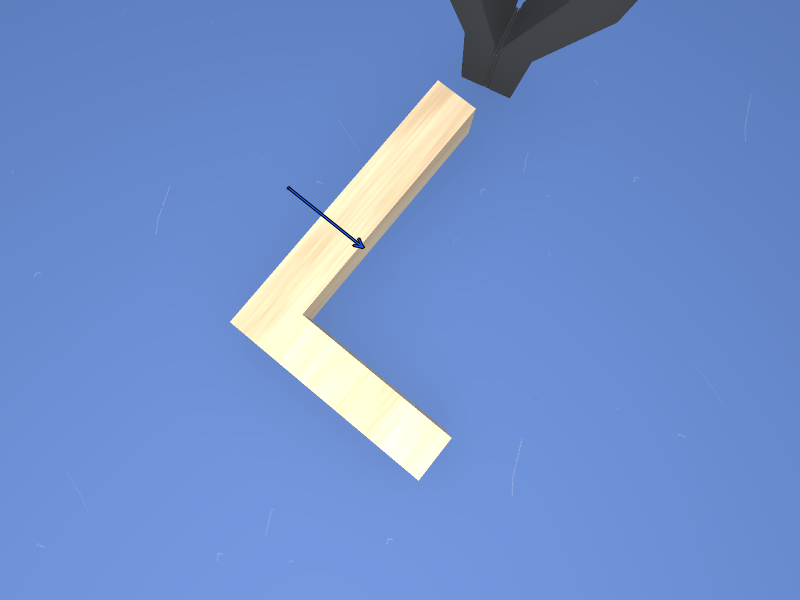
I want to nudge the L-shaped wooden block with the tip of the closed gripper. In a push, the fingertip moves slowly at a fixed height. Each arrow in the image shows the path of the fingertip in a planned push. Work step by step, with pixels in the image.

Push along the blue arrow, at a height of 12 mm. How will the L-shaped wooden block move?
Center of mass: [359, 281]
Path: [288, 187] to [362, 247]
Looking along the push, its line passes 10 mm left of the center of mass.
Pushing on the left turns it clockwise.
Answer: It slides, and turns clockwise by about 5° (seen from above).
